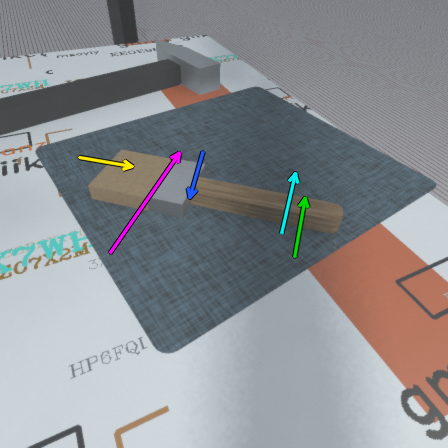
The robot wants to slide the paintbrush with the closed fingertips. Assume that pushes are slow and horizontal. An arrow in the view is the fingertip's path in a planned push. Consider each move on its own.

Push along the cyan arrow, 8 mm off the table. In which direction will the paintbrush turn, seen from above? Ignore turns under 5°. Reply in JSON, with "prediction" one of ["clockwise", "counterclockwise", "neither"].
{"prediction": "counterclockwise"}

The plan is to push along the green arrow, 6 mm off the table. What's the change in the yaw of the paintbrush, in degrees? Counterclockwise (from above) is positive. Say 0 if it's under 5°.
19
